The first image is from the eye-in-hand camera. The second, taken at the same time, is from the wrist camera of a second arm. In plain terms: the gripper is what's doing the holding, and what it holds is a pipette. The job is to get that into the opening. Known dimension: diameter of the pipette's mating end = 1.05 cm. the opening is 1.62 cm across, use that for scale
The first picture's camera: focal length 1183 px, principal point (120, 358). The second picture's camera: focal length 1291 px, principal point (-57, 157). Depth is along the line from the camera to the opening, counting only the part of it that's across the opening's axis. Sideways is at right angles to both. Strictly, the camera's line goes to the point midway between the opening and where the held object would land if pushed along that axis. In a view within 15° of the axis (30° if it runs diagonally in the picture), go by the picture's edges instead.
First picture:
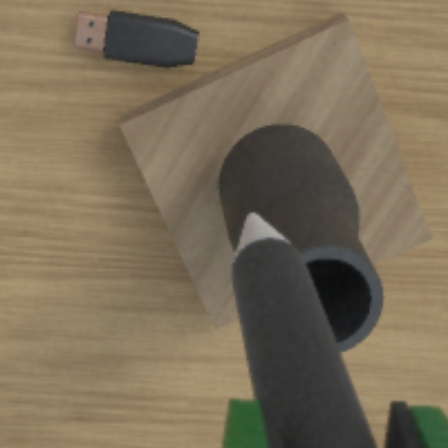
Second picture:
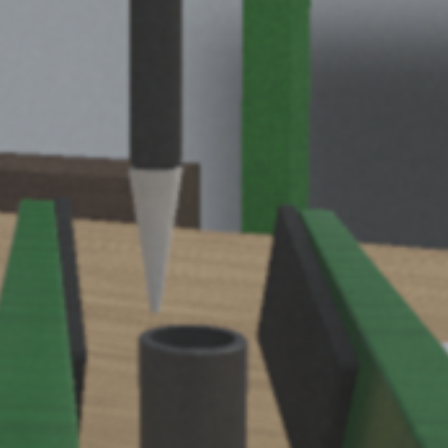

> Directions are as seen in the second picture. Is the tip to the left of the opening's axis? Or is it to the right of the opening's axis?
left

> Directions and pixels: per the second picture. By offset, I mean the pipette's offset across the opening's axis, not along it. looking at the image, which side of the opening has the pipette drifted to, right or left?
left

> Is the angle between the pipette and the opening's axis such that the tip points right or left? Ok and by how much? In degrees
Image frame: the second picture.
0°

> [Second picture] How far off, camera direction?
18.3 mm too far from the camera.

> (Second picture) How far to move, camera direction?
18.3 mm toward the camera.

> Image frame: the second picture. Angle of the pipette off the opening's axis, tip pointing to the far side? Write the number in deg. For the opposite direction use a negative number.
-3

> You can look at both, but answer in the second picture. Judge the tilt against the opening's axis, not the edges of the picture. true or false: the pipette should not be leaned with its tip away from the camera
false

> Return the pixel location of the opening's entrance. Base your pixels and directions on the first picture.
(324, 302)

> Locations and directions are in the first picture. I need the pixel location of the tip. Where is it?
(252, 219)

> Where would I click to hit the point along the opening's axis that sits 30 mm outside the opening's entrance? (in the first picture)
(351, 376)

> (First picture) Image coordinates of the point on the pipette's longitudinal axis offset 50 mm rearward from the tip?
(281, 319)

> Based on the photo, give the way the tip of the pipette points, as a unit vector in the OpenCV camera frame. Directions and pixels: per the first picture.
[0.03, -0.37, 0.93]

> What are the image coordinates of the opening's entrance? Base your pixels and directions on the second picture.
(192, 337)

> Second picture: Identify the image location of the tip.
(155, 311)

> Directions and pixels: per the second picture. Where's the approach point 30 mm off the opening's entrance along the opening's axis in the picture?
(192, 181)

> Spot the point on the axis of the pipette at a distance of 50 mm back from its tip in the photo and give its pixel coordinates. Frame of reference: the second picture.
(155, 66)

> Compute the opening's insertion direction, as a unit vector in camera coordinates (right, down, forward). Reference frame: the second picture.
[0.02, 0.99, 0.13]

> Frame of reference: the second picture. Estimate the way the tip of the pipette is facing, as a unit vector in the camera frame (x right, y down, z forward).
[0.01, 1.00, 0.09]

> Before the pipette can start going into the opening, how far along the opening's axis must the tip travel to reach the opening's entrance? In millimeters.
0.2 mm

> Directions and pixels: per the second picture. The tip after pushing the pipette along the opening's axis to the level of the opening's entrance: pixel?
(155, 312)

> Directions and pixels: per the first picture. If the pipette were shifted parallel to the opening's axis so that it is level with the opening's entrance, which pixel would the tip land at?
(252, 218)
